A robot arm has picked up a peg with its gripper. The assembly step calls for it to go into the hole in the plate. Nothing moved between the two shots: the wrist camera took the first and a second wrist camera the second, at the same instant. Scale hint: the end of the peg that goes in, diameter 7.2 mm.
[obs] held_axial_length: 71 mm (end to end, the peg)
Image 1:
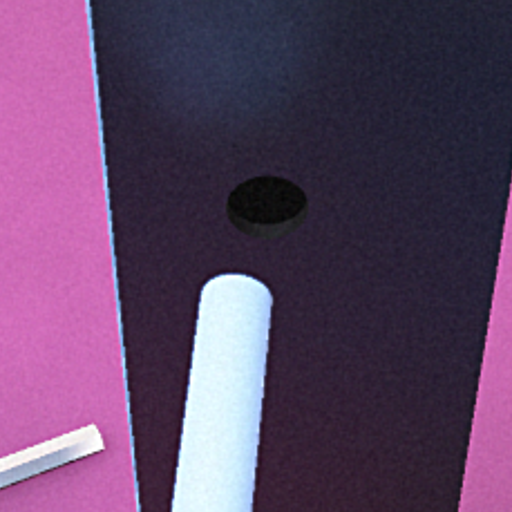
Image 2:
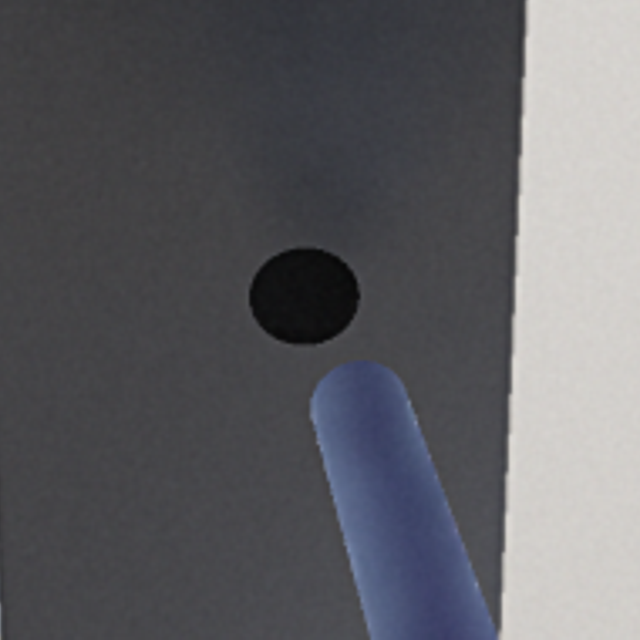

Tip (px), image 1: (236, 298)
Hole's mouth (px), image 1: (267, 207)
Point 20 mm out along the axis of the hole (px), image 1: (268, 338)
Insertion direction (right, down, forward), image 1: [0.01, -0.73, 0.68]
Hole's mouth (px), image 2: (304, 297)
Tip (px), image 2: (359, 405)
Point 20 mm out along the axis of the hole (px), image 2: (319, 446)
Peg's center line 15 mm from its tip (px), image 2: (396, 522)
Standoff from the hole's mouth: 14.6 mm
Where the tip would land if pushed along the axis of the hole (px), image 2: (344, 300)
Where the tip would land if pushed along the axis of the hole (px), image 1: (237, 205)
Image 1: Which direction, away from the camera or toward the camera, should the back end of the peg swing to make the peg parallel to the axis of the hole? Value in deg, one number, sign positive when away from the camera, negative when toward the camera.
-5
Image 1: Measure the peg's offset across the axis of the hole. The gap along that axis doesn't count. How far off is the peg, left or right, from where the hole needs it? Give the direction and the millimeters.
3.3 mm left
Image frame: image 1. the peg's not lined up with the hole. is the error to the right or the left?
to the left
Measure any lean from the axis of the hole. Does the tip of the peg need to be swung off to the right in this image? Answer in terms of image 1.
No.
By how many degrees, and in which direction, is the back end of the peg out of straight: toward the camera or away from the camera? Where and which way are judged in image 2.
4°, toward the camera
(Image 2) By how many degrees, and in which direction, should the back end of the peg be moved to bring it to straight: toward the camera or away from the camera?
4°, away from the camera
